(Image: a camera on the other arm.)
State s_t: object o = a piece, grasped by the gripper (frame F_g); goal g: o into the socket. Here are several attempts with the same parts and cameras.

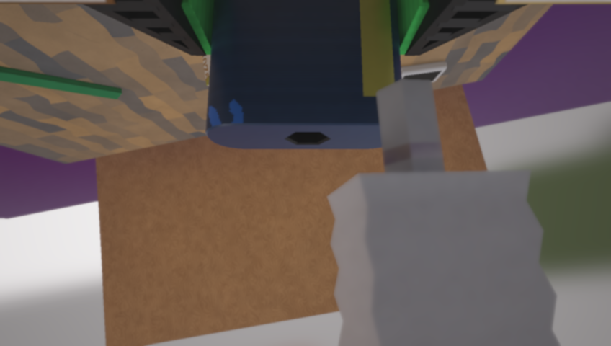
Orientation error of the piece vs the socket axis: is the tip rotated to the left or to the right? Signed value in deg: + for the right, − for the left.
-3
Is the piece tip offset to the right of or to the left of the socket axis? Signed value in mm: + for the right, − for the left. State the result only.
15
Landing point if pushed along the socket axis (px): (403, 73)

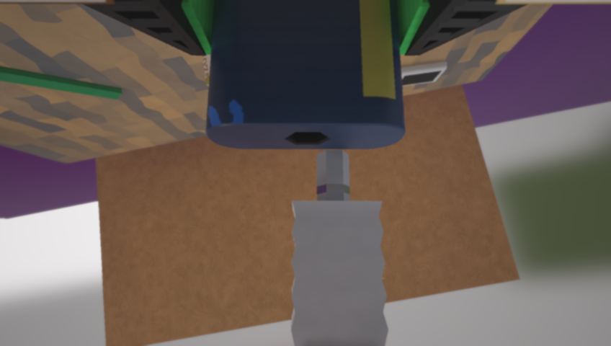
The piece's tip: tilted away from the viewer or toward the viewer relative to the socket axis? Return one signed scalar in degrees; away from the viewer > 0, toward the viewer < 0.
0
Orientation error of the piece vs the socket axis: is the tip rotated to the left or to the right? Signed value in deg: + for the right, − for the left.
0
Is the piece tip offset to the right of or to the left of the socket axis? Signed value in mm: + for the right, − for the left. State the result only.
5
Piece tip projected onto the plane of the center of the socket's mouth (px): (332, 153)

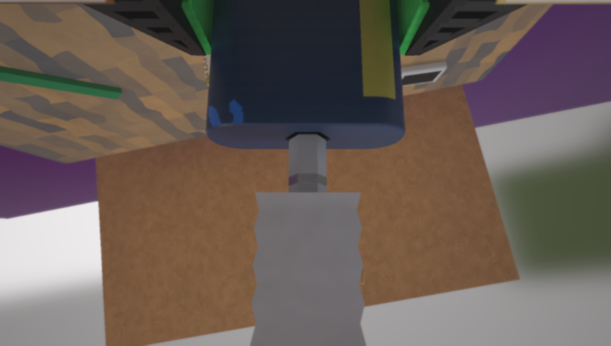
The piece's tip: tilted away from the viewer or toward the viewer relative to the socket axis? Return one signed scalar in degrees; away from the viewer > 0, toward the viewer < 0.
0
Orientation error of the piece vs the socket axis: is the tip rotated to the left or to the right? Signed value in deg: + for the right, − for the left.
0
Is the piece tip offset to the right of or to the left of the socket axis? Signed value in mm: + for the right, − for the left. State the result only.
0
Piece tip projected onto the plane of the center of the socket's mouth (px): (307, 138)

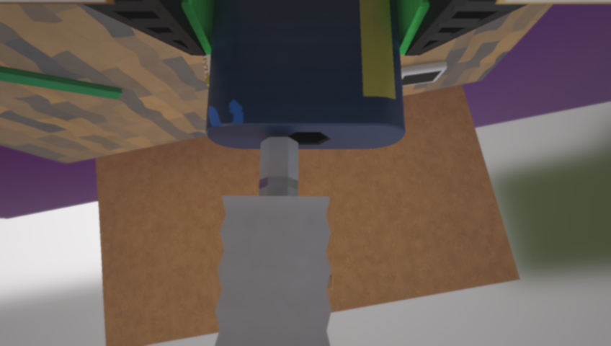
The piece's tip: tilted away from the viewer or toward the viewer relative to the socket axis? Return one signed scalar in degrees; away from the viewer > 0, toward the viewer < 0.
0
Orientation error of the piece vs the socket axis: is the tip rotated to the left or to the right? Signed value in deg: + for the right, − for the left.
0
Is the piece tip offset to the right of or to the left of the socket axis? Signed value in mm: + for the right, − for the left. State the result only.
-6
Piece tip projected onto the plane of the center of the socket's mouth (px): (279, 137)

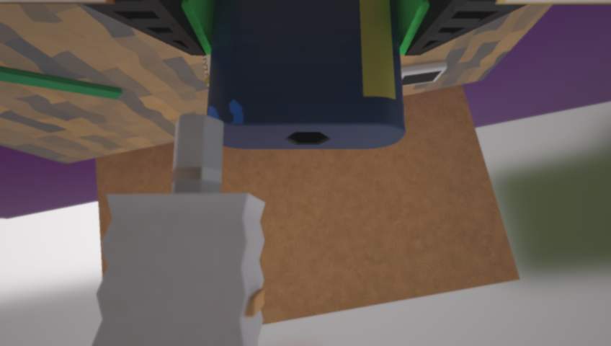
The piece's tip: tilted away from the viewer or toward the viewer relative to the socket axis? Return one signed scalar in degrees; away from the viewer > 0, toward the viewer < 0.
-2
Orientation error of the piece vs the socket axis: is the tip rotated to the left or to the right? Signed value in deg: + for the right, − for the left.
-1
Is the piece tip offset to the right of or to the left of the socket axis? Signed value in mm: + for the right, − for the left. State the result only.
-19
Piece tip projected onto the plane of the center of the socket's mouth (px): (200, 105)

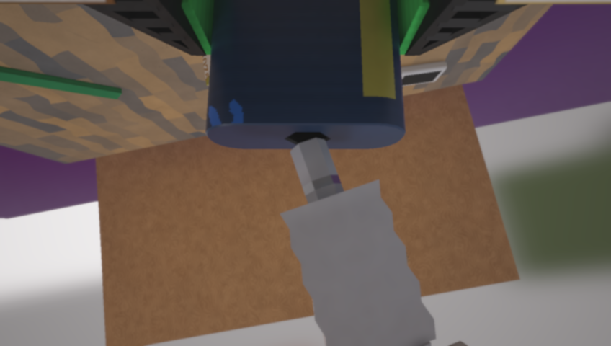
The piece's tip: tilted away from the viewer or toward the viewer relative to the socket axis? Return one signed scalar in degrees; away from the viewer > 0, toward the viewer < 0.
-1
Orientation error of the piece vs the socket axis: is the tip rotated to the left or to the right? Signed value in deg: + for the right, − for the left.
-19
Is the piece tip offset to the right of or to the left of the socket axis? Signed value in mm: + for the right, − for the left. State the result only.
0
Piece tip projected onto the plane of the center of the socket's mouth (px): (307, 138)

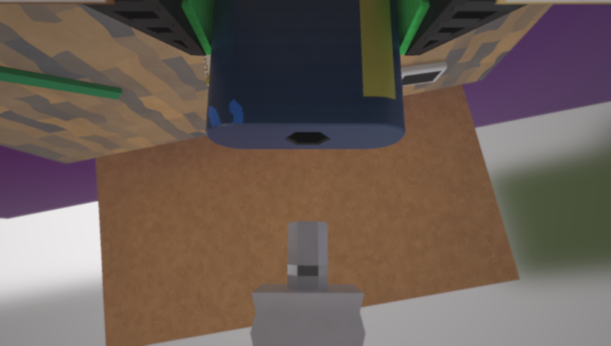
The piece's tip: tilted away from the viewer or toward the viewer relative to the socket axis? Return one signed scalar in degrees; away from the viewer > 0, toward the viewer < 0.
0
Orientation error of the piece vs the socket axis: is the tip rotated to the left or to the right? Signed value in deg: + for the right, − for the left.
0
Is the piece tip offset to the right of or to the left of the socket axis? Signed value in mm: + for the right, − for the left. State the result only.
0
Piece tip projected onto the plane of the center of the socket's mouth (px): (307, 138)

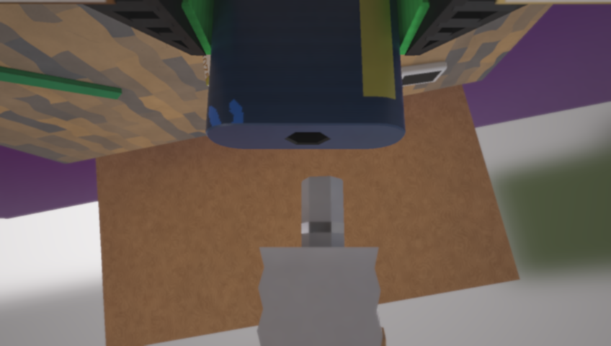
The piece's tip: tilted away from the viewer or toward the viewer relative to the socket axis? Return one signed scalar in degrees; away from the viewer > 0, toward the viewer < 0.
0
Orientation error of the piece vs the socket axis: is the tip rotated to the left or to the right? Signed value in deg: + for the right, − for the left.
0
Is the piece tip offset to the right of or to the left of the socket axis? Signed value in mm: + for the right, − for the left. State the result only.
3
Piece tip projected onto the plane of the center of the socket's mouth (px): (321, 129)
